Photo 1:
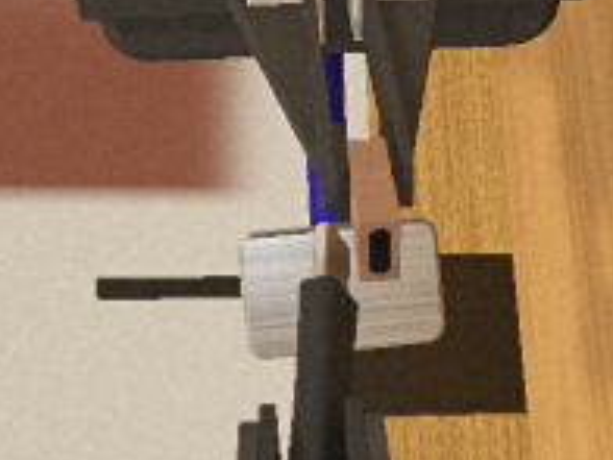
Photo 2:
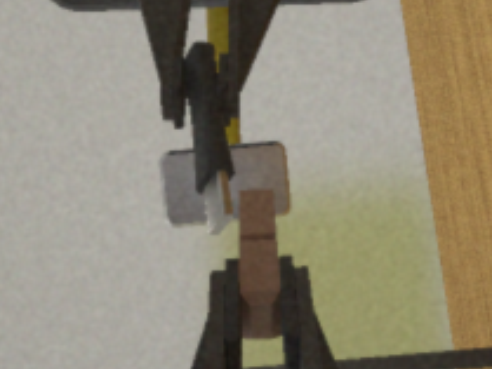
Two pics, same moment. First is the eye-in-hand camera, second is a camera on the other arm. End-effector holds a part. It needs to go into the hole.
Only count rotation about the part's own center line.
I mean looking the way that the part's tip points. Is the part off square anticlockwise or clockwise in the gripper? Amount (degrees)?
Anticlockwise, 28°
